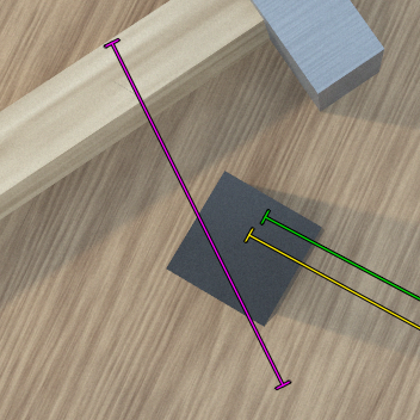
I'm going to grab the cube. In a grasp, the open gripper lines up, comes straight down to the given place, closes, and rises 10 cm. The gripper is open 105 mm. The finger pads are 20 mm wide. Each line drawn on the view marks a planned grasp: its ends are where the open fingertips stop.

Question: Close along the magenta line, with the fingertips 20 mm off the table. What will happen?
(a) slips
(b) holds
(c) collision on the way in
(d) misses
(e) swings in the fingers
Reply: b
